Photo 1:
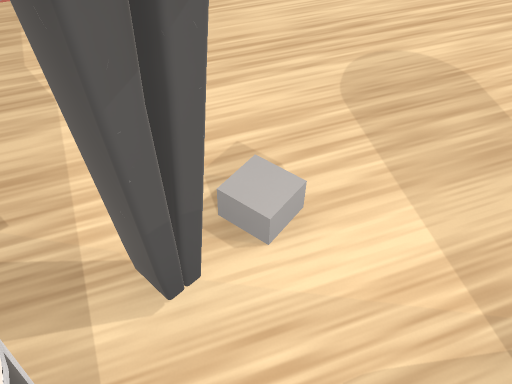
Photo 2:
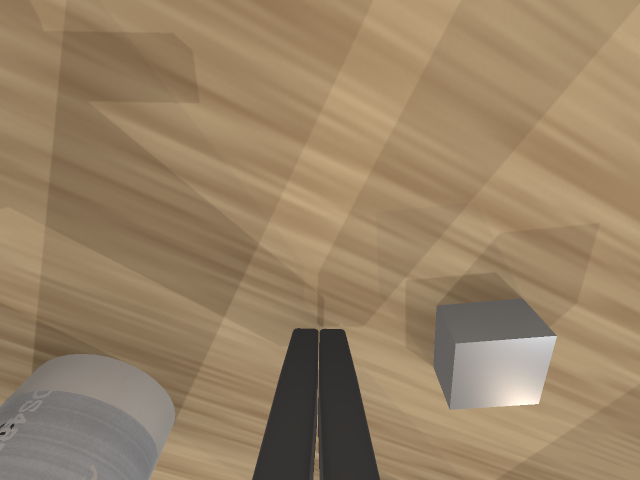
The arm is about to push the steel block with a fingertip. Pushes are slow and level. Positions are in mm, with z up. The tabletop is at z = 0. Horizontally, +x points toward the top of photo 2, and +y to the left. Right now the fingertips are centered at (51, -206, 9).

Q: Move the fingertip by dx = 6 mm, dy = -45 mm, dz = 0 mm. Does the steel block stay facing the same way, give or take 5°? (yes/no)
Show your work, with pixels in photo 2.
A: The push goes from (318, 355) to (468, 342).
In photo 2, it goes mostly right.
The center of mass is at (486, 353).
The push's line passes above the center of mass.
Pushing right, above the center of mass, turns it clockwise.
Answer: no

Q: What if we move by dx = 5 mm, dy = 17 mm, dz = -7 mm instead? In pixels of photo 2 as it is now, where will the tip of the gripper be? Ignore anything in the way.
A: (267, 328)
